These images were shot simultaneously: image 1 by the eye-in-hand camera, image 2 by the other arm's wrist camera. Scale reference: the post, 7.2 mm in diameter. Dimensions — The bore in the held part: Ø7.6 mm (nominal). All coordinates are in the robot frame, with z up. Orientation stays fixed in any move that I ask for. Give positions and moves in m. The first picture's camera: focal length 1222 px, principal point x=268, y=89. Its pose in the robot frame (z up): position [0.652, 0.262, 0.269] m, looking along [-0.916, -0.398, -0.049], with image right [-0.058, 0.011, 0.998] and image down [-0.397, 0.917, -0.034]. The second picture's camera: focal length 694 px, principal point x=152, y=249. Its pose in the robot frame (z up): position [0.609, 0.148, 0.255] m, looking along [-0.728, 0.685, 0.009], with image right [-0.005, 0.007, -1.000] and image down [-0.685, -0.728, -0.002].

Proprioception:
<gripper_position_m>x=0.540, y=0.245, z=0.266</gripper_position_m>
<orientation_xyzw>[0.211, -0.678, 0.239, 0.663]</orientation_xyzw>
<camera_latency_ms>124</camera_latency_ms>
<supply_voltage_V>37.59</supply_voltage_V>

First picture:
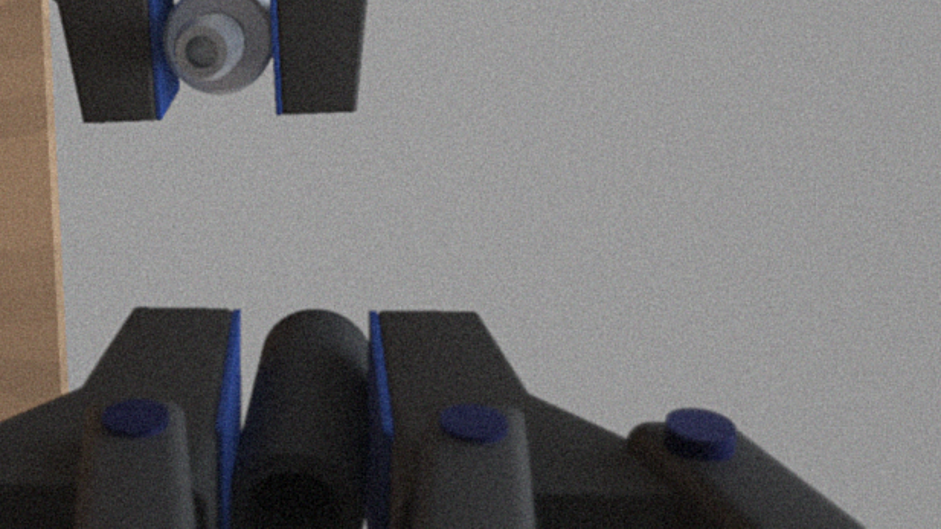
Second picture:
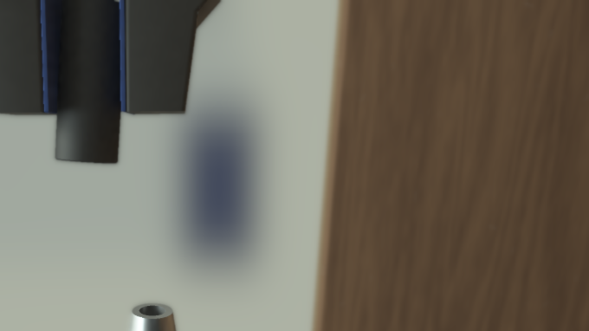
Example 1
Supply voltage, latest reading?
37.59 V
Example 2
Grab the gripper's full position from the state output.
x=0.540, y=0.245, z=0.266
